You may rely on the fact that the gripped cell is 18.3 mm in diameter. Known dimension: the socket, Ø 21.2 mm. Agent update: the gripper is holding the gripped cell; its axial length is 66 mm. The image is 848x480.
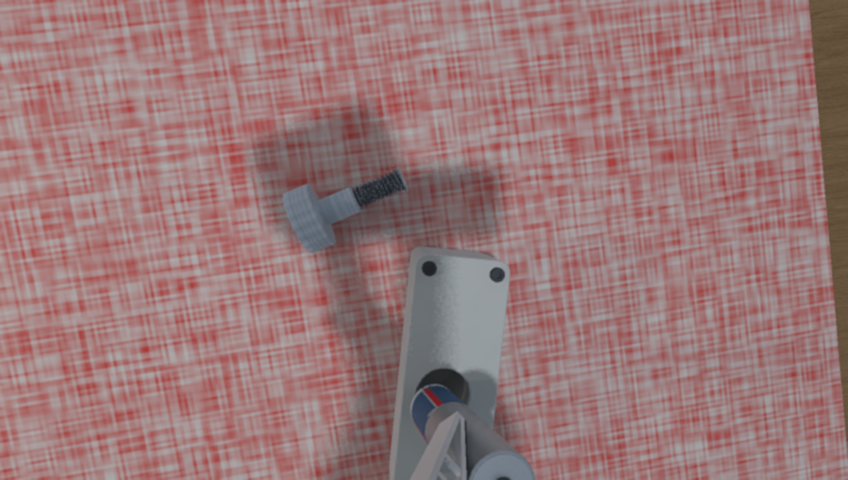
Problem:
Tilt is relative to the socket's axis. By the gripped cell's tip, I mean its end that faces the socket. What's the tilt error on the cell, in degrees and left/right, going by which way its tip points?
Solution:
11° left

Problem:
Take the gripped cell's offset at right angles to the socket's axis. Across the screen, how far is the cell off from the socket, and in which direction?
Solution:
5.2 mm to the left

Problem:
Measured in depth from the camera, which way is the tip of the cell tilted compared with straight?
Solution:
Away from the camera

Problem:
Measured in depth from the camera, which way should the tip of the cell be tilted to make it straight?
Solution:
Toward the camera

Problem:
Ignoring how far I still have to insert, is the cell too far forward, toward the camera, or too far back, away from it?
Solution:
It's too far back.

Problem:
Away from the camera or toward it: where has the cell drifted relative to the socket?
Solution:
Away from it

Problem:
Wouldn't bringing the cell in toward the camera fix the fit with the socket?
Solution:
Yes
